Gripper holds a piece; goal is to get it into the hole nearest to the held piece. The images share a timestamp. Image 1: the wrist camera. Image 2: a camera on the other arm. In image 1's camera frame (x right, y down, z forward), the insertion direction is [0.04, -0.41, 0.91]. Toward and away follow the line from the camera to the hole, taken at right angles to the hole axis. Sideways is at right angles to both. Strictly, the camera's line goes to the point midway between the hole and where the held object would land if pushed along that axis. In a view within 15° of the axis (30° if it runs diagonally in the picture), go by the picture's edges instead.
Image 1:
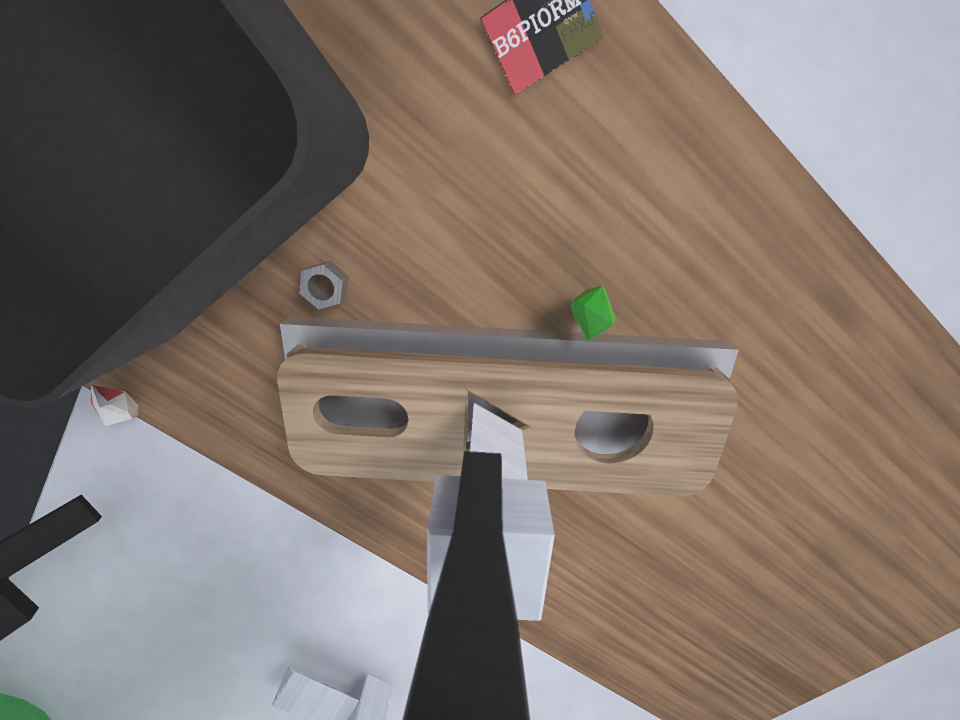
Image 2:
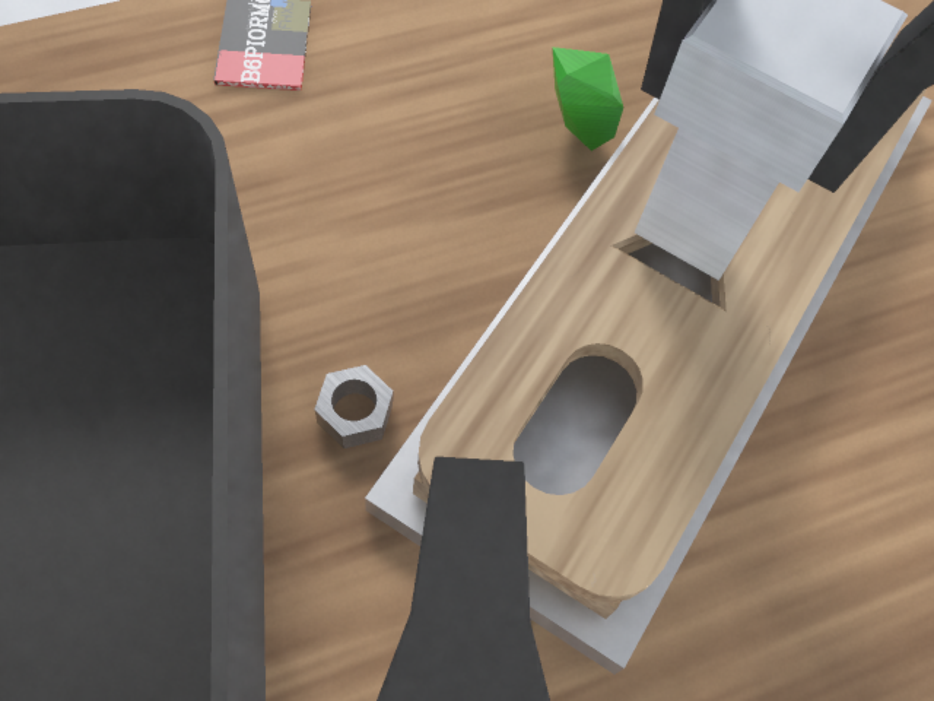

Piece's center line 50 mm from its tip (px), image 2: [764, 91]
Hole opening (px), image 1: [486, 424]

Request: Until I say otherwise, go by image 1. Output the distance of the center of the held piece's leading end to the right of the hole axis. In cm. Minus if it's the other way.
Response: 0.10
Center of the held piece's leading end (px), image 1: [489, 427]
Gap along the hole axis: 0.38 cm
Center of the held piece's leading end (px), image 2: [687, 238]
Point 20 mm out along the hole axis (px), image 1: [485, 455]

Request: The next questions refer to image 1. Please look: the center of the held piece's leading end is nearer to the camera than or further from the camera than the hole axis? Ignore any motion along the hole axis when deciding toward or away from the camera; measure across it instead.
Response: Nearer

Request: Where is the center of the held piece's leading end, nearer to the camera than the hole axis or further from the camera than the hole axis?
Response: Nearer
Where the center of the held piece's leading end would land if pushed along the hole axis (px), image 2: [683, 246]
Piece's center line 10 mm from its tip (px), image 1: [489, 442]
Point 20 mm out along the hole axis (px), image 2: [710, 202]
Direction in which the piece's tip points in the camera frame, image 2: [-0.08, 0.44, 0.89]
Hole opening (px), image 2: [684, 251]
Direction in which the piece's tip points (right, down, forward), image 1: [0.03, -0.41, 0.91]
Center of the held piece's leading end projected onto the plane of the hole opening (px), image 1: [489, 422]
